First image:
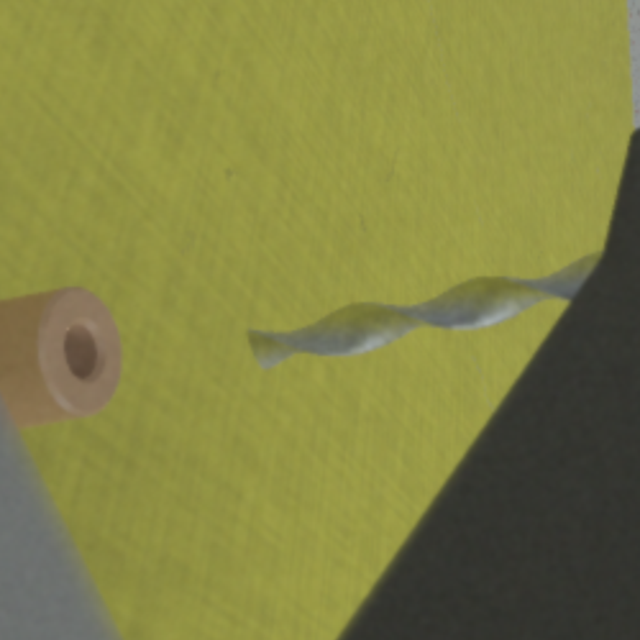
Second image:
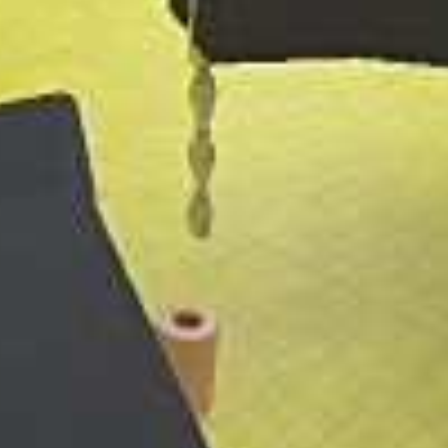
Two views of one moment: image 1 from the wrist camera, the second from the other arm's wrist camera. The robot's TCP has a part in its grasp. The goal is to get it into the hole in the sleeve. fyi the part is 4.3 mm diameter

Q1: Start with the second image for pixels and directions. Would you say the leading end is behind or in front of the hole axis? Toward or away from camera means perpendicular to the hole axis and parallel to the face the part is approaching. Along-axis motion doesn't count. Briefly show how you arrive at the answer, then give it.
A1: The second image: leading end at (198, 234), hole at (187, 319)
The first image: leading end at (257, 349), hole at (85, 350)
Let g be the gap along the axis, d the offset away from the second image's camera, and s the offset to the right in the second image
s ≈ 0.6 mm
In the second image it looks 14.0 mm out along the axis: 0.82 g + 0.57 d = 14.0
In the first image it looks 2.7 mm across the axis (down is positive): 0.99 d + 0.11 s = 2.7
Solving: g = 15.2 mm, d = 2.7 mm
Answer: behind
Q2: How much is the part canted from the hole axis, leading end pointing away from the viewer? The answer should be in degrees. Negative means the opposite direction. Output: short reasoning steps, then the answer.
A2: If it were straight, the part would be seen about 59° from end-on
It's seen about 58° from end-on
Its back end leans 59 - 58 = 1° toward the viewer, so its leading end points away from the viewer
Answer: 1
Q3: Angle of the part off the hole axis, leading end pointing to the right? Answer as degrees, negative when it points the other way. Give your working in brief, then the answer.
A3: Leading end at (198, 234)
20 mm back along its center line: (201, 124)
If it were straight, that would be at (207, 123)
The difference has a component of 6.1 px to the left
At about 6.48 px/mm, that's 6.1 / 6.48 = 0.9 mm
Its back end leans asin(0.9 / 20) = 3° that way, so its leading end points to the right
Answer: 3
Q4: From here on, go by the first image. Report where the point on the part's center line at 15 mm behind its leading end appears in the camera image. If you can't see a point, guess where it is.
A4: (430, 312)
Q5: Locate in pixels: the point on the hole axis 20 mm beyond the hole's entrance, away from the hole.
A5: (308, 308)
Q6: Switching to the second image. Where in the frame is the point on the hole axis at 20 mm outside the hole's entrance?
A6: (196, 216)
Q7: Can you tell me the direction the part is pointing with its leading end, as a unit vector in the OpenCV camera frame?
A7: [0.04, 0.83, 0.55]
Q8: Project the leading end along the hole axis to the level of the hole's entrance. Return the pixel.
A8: (191, 311)
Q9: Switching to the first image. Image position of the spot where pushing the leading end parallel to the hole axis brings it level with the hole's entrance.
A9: (88, 381)
